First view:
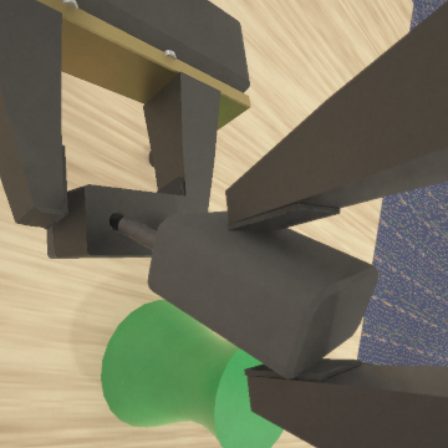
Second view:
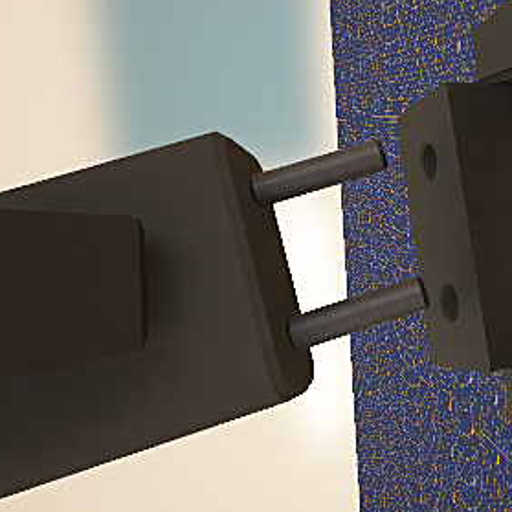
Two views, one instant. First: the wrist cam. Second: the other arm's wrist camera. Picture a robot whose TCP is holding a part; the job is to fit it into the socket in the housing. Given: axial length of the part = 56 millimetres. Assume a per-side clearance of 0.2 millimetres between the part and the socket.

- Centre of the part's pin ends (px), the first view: [153, 221]
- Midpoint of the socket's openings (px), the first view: [149, 223]
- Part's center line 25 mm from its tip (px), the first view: [224, 258]
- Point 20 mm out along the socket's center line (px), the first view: [197, 216]
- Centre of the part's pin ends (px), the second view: [404, 220]
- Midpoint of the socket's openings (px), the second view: [438, 231]
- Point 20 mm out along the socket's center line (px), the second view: [284, 250]
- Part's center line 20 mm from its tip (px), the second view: [252, 268]
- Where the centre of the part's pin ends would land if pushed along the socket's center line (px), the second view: [436, 217]
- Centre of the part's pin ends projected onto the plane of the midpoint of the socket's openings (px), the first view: [143, 223]
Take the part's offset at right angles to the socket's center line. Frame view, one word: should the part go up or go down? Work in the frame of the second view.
down
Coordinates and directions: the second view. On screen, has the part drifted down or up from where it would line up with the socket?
Up
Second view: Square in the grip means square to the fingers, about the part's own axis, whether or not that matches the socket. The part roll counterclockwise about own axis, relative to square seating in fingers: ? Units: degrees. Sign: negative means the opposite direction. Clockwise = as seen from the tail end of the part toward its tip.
+10
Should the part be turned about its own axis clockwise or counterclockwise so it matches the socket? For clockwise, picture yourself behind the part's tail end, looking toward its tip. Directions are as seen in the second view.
Clockwise
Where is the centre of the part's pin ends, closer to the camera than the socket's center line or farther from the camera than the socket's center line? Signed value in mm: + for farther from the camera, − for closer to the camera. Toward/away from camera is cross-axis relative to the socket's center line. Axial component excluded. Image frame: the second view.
+0.1
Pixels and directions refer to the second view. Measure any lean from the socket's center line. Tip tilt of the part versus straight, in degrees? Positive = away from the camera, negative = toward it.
-25°
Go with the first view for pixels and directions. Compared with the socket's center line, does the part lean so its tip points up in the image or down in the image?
Up
